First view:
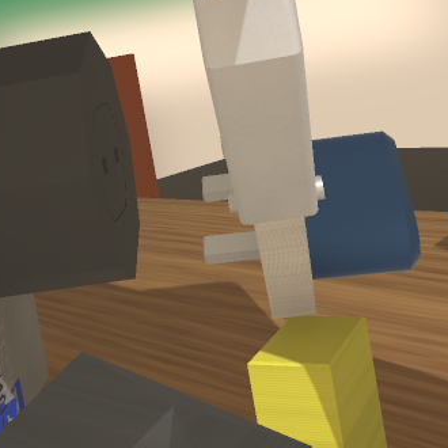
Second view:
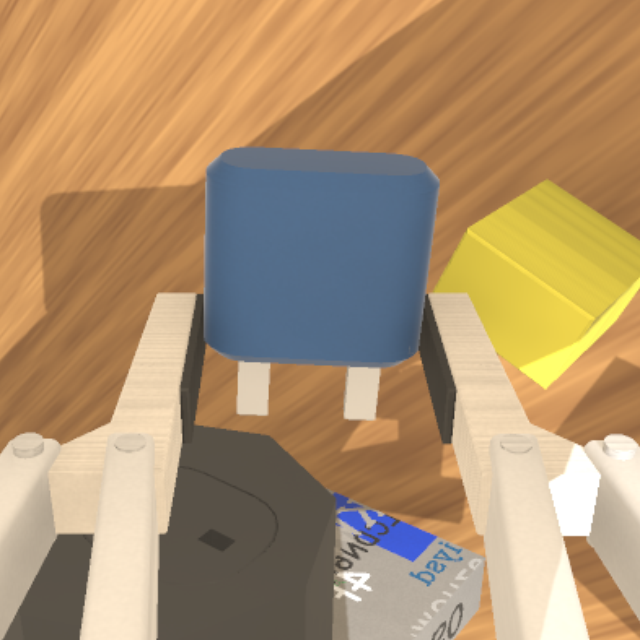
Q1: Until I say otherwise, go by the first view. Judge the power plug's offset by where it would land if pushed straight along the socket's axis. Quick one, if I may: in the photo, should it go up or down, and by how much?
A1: Up, 20.9 mm
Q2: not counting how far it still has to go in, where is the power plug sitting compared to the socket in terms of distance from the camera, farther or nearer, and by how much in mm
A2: nearer, 17.9 mm
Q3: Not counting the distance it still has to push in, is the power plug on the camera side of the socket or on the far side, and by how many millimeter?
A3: On the camera side, 17.9 mm.
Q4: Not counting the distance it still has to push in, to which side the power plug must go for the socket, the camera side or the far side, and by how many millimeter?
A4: To the far side, 17.9 mm.
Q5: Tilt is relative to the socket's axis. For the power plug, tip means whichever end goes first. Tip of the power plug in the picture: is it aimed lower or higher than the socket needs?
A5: higher
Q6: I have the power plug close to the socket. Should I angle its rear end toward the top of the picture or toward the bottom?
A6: Top
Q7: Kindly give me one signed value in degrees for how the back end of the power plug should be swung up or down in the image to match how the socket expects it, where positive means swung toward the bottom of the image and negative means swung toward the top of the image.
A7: -2.0°
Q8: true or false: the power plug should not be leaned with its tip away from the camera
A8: true
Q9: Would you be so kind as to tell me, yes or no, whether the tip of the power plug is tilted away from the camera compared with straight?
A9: Yes
